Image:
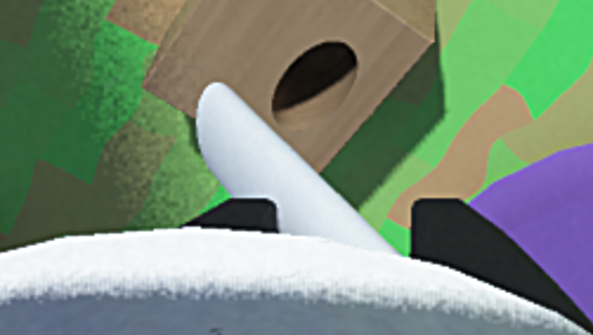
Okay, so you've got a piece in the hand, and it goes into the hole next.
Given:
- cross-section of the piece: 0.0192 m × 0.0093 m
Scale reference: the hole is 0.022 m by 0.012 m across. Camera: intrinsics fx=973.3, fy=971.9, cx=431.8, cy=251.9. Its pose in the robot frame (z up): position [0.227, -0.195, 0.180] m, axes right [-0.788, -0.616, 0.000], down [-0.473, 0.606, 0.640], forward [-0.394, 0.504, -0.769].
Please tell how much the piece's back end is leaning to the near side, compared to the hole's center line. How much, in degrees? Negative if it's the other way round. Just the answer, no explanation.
19
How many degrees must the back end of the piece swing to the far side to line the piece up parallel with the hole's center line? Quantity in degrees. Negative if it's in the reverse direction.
19
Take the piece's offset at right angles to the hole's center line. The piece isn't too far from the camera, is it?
Yes, it is.
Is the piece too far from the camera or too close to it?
Too far from the camera, by 9.0 mm.
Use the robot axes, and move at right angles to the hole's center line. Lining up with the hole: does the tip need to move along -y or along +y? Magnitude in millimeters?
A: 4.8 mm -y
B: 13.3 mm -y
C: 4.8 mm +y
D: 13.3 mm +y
B
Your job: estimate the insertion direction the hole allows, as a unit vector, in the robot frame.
[0.00, 0.00, -1.00]
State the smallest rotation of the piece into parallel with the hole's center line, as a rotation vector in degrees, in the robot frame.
[-25, 15, 0]
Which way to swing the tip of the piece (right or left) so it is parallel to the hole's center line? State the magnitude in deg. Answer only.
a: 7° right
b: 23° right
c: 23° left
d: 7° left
b
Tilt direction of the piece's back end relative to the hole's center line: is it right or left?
right
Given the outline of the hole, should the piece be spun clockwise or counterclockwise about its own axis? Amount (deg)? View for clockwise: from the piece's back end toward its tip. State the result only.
clockwise, 38°
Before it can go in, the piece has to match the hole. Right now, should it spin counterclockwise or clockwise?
clockwise
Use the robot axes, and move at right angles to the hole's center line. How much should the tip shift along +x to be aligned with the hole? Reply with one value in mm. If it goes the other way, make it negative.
-9.9
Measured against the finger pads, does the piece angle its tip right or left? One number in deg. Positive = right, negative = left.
-27
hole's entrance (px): (314, 87)
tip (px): (222, 132)
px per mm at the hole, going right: 5.5
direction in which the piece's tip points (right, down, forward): [-0.46, -0.42, 0.78]
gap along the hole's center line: 8.8 mm
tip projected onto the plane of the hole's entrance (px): (230, 107)
